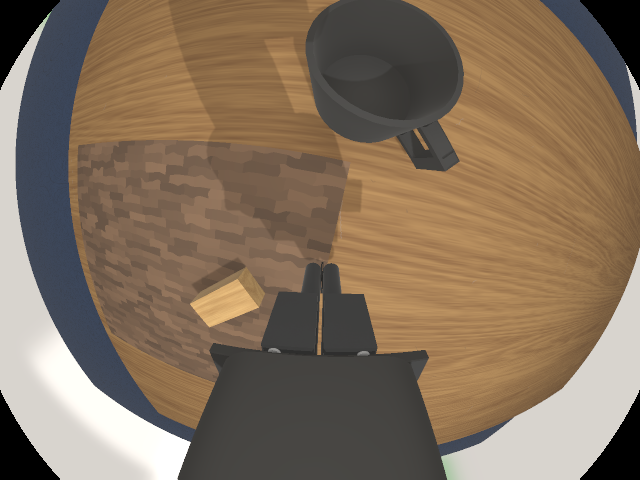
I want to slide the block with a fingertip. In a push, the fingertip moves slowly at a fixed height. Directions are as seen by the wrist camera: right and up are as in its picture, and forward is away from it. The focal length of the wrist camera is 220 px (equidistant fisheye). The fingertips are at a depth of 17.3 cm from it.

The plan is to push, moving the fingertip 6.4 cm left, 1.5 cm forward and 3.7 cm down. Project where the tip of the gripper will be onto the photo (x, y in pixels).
[251, 307]

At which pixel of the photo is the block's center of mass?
[226, 299]

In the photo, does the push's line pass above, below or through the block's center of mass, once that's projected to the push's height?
Below it

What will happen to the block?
It slides, and turns clockwise by about 15° (seen from above).
